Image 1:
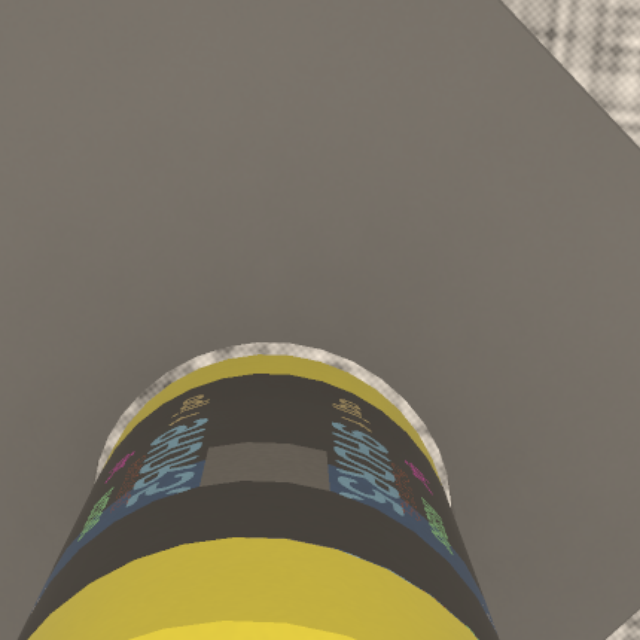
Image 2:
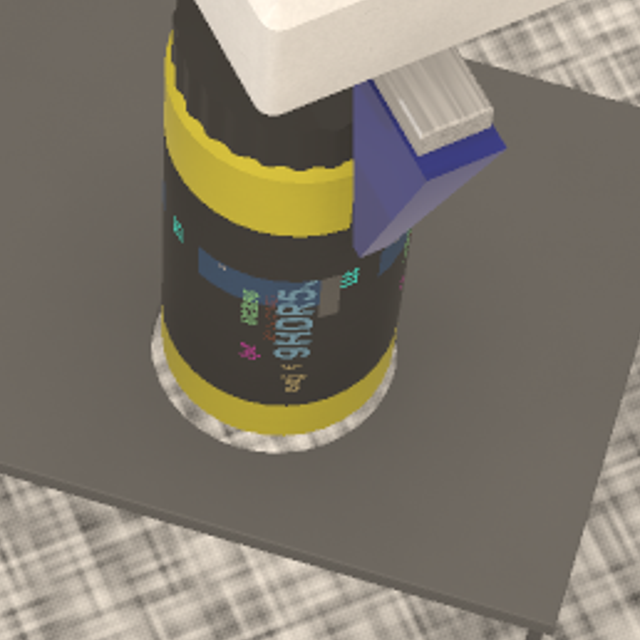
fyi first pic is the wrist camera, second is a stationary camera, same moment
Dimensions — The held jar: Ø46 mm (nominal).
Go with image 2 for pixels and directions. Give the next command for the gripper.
It's lined up and straight, so guide it straight in.
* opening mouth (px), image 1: (270, 523)
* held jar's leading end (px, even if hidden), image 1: (270, 523)
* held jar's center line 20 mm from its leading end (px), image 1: (267, 574)
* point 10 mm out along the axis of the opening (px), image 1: (268, 547)
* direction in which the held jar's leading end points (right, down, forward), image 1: [0.04, -0.09, 0.99]
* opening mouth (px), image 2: (274, 341)
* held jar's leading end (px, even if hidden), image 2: (277, 336)
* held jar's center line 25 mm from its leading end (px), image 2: (282, 274)
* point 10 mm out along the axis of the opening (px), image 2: (276, 317)
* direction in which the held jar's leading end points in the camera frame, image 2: [-0.05, 0.44, 0.90]
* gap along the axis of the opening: 1.8 mm
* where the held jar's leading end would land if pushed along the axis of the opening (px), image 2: (277, 340)
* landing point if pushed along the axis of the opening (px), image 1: (270, 519)
